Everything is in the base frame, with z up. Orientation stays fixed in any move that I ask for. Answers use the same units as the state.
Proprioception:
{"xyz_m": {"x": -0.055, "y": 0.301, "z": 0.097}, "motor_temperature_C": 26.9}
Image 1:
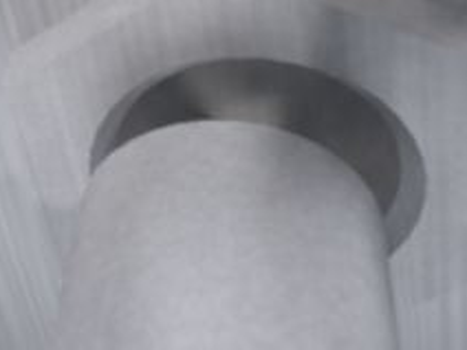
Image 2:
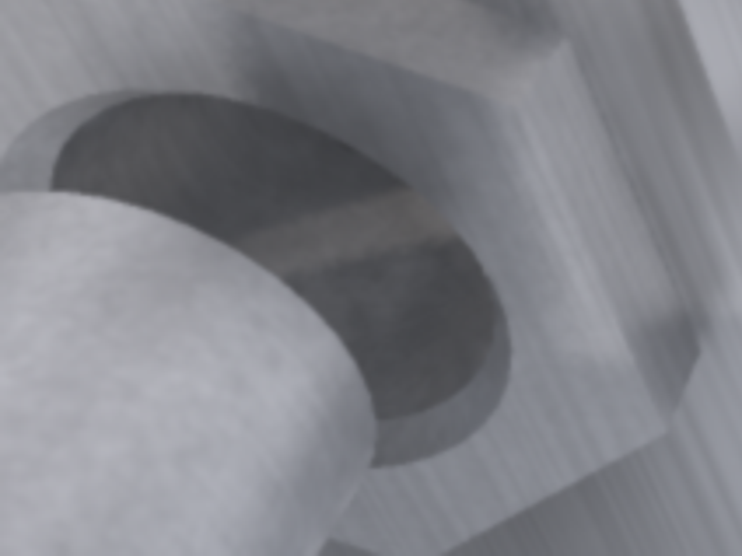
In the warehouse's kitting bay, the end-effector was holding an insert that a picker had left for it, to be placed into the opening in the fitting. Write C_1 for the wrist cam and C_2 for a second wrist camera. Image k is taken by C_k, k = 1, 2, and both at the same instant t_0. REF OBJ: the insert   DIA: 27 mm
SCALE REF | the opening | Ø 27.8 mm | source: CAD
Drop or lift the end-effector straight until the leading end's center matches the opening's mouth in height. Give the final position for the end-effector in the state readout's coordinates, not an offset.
{"x": -0.055, "y": 0.301, "z": 0.090}
